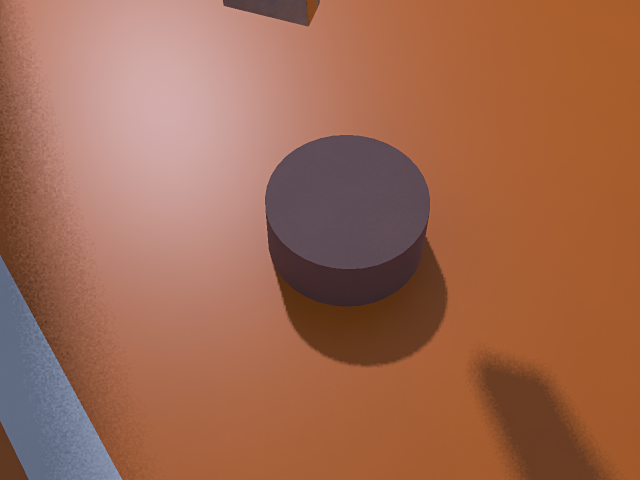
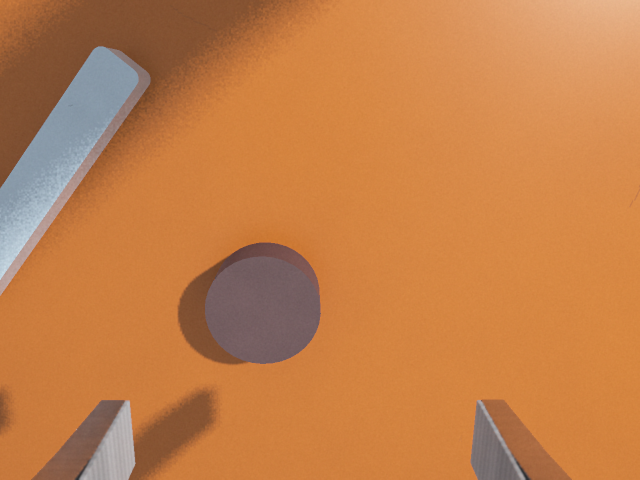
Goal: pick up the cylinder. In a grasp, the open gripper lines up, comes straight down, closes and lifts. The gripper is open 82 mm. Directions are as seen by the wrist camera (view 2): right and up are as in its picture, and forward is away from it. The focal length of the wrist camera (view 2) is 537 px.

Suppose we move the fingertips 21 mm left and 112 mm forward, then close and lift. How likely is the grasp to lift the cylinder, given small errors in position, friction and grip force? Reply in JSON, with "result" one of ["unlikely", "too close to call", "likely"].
{"result": "too close to call"}

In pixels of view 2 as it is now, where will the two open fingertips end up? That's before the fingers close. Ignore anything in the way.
(173, 342) and (356, 342)

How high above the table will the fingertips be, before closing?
8 mm

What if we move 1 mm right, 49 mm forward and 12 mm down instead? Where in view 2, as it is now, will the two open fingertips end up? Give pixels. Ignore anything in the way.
(187, 415) and (434, 415)
